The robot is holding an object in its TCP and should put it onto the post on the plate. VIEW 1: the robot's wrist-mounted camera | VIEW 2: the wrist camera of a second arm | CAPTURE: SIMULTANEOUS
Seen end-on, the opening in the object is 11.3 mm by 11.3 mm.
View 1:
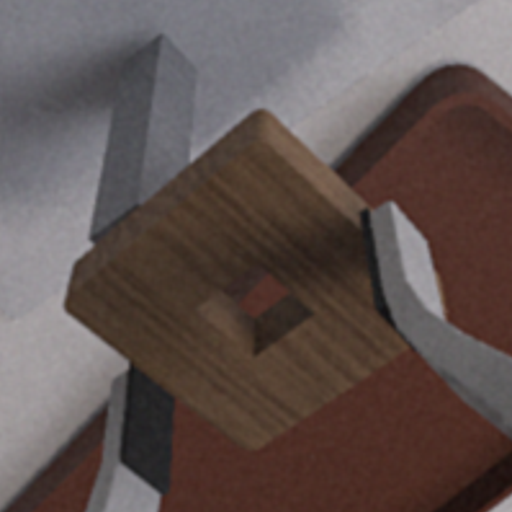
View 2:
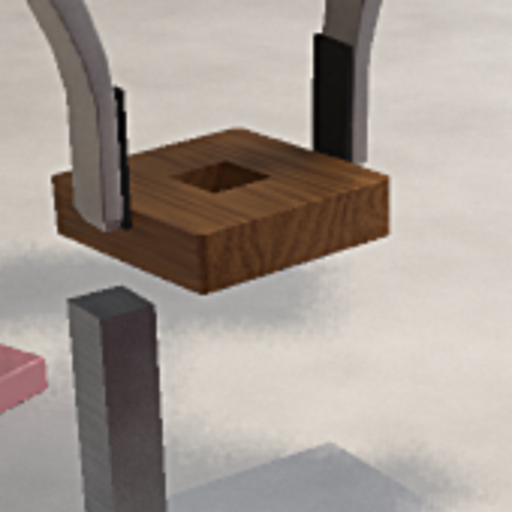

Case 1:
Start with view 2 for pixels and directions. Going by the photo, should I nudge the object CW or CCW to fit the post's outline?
Nudge it 5° CW.
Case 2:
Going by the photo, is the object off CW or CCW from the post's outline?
It's off 5° CCW.
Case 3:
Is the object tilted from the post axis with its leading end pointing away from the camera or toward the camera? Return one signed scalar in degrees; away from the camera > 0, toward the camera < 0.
-1
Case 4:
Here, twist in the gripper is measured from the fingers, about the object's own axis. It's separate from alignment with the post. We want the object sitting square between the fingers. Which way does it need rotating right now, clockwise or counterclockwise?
It needs rotating clockwise, by 5°.
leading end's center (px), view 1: x=255, y=273
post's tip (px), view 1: x=135, y=243
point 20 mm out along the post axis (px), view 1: x=124, y=328
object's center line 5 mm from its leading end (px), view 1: x=255, y=294
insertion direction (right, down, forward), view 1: [0.01, -0.62, 0.79]
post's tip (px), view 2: x=110, y=301
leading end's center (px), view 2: x=223, y=234
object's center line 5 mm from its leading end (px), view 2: x=221, y=202
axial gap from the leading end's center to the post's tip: 11 mm
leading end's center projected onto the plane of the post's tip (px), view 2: x=225, y=298
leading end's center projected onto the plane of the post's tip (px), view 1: x=255, y=230
